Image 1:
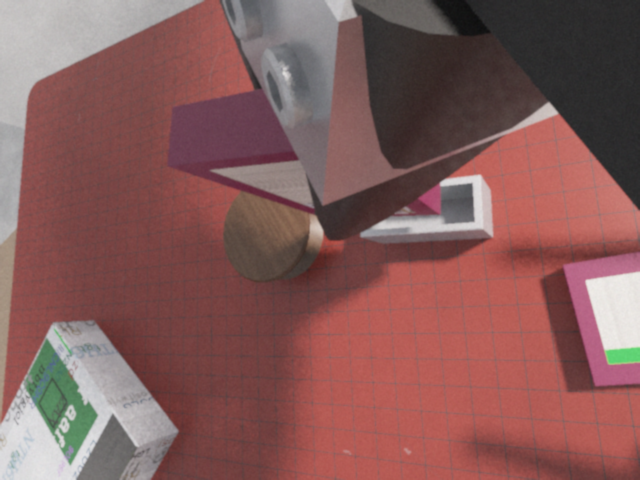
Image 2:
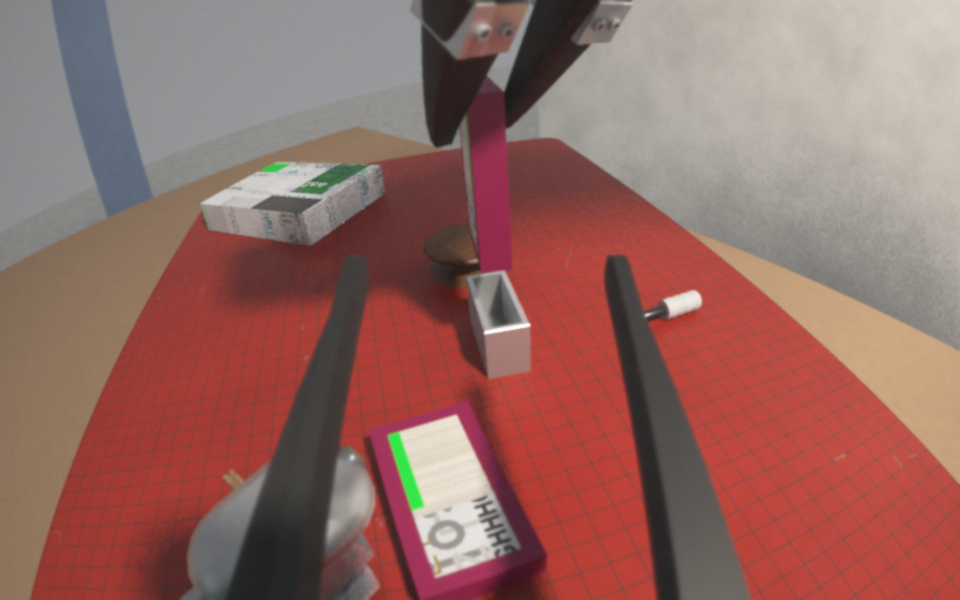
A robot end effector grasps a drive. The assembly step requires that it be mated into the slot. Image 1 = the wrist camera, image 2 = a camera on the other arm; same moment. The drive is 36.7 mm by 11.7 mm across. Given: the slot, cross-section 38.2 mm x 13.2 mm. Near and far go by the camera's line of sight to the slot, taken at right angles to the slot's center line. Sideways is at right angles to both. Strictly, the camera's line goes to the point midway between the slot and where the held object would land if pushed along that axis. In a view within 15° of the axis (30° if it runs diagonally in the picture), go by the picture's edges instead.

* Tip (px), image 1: (380, 198)
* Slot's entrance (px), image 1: (416, 207)
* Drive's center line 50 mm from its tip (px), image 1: (297, 151)
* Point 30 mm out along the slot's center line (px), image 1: (386, 189)
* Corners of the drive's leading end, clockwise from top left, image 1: (327, 183), (440, 175), (440, 214), (326, 219)
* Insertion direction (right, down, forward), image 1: [0.47, 0.13, 0.87]
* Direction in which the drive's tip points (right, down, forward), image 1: [0.44, 0.13, 0.89]
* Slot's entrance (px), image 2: (495, 298)
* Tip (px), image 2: (488, 248)
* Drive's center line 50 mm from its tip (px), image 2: (480, 127)
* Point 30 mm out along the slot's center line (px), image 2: (491, 233)
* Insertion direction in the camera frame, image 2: [0.06, 0.83, 0.56]
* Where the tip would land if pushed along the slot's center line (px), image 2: (491, 292)
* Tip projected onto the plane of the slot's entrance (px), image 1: (402, 210)

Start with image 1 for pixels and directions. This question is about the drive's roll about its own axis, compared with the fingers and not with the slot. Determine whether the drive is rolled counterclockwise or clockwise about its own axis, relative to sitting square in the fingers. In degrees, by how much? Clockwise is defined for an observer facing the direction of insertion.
Clockwise, 31°

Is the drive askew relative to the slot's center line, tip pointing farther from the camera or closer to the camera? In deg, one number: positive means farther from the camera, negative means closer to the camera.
1

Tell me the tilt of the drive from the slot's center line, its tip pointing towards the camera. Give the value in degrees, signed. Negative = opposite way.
-1

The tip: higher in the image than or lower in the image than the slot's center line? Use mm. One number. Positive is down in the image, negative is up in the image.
3.2

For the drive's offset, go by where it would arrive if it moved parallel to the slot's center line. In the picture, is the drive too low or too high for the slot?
It's too low in the picture.

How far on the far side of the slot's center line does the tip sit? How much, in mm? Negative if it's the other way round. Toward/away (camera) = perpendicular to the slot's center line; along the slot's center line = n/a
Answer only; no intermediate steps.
4.1

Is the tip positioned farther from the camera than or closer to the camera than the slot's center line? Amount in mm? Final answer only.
Farther, 4.1 mm

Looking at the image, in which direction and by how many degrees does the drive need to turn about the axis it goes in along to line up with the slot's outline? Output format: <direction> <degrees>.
counterclockwise 2

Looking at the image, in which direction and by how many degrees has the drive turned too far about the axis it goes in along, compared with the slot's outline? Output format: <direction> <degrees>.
clockwise 2
